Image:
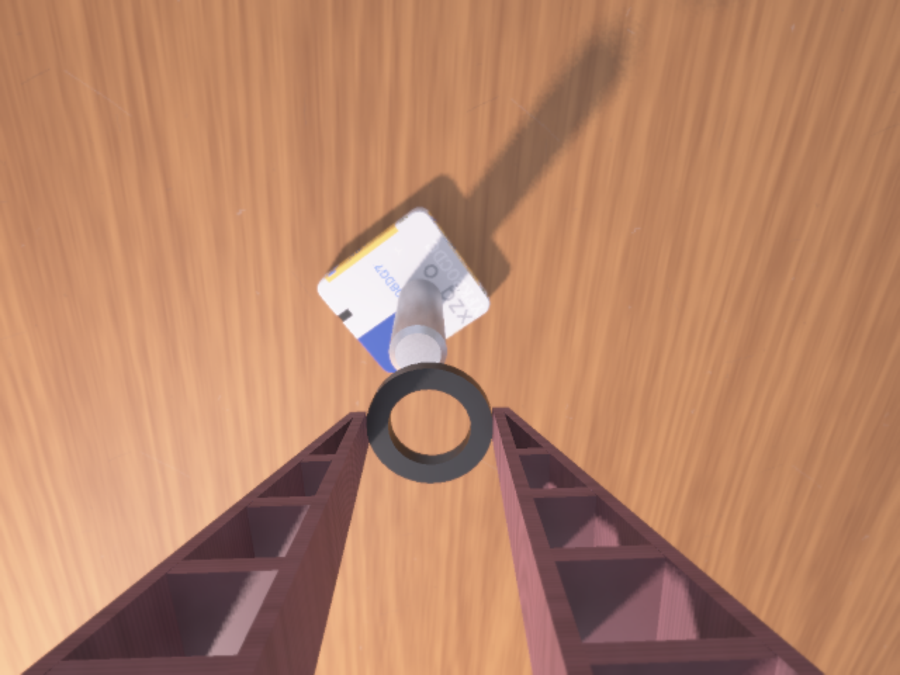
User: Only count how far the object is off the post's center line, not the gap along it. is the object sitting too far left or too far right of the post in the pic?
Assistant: too far right
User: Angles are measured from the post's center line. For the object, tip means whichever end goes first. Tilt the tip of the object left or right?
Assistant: Left
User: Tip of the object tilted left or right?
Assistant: Right
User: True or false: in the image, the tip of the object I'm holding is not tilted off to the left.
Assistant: True
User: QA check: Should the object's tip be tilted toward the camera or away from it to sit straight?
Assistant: The tip should be tilted 4° toward the camera.
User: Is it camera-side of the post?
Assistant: No.
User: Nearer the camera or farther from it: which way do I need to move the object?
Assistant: Nearer the camera.
